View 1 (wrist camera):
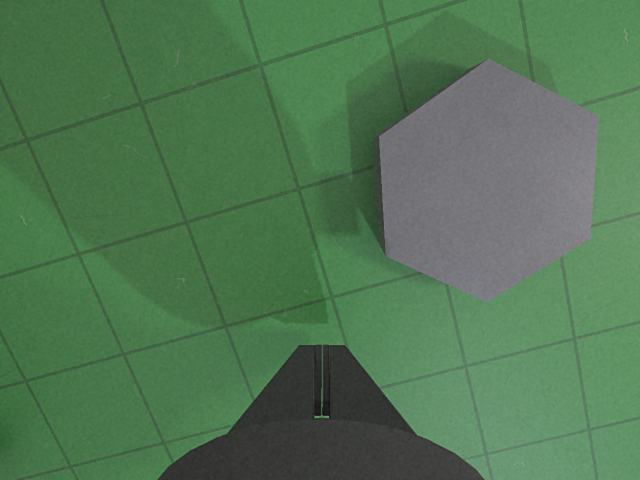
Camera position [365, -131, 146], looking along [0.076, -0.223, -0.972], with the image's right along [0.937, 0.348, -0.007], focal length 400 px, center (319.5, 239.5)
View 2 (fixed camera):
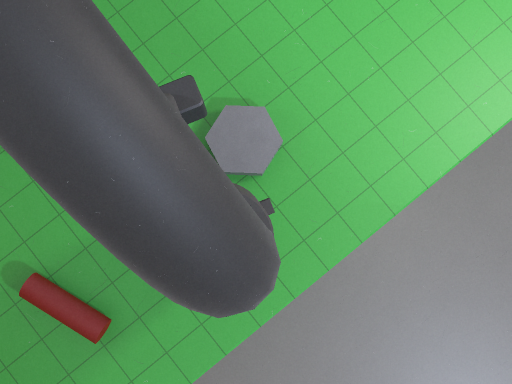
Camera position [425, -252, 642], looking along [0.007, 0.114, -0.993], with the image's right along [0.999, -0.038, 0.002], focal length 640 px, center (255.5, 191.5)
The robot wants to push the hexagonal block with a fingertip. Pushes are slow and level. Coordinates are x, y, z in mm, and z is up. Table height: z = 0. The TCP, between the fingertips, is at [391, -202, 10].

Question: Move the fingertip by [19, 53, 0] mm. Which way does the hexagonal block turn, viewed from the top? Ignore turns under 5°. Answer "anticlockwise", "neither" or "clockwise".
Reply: neither
